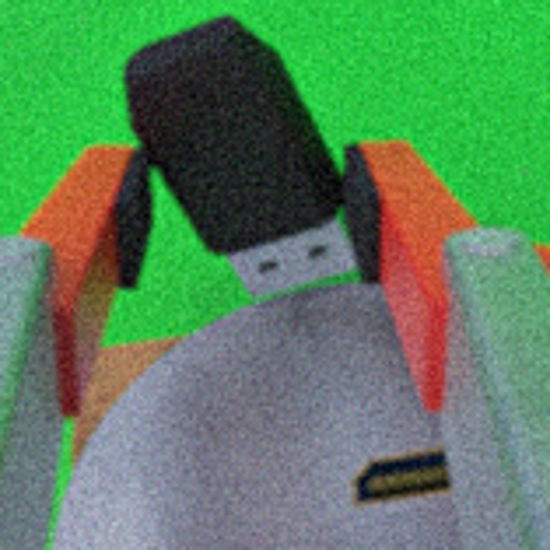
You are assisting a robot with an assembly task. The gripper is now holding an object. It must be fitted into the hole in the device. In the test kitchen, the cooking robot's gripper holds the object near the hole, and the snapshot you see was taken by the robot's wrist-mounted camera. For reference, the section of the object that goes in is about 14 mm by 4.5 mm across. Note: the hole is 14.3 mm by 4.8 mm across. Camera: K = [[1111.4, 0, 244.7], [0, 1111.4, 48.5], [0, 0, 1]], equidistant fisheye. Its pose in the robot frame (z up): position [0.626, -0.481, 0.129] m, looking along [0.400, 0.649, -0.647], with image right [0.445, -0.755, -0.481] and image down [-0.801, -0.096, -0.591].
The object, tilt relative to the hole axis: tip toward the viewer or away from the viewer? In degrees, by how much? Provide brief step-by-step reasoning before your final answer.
Tip at [308, 272]
30 mm back along its center line: [194, 74]
If it were straight, that would be at [248, 116]
The difference has a component of 72.3 px away from the viewer
At about 7.14 px/mm, that's 72.3 / 7.14 = 10.1 mm
Its tail end leans asin(10.1 / 30) = 20° that way, so its tip points toward the viewer
Answer: Toward, 20 degrees
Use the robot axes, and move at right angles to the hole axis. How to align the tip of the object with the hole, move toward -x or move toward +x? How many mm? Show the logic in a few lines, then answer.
Move to the right ≈ 4.1 mm, along [0.69, -0.68, -0.25]
Move away from the viewer ≈ -27.3 mm, along [0.71, 0.70, 0.05]
x: 4.1 × 0.69 + -27.3 × 0.71 = -16.6 mm
Answer: -x, 16.6 mm
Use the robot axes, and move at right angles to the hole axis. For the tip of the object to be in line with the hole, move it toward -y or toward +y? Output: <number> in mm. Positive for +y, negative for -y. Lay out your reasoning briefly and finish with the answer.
Move to the right ≈ 4.1 mm, along [0.69, -0.68, -0.25]
Move away from the viewer ≈ -27.3 mm, along [0.71, 0.70, 0.05]
y: 4.1 × -0.68 + -27.3 × 0.7 = -21.9 mm
Answer: -21.9
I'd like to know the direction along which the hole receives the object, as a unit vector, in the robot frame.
[-0.14, 0.22, -0.97]
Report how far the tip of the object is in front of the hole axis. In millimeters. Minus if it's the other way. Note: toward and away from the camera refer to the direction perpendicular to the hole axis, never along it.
-27.3
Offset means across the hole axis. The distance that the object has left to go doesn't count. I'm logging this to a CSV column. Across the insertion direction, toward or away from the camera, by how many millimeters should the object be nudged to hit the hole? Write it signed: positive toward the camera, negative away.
27.3
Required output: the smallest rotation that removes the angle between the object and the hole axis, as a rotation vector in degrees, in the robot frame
[19, -8, -5]
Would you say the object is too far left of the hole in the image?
Yes
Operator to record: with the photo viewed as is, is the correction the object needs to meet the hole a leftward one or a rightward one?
Rightward
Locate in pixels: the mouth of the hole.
[418, 474]
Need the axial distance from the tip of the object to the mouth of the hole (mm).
4.6 mm
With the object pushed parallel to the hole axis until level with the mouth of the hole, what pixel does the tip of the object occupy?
[315, 291]
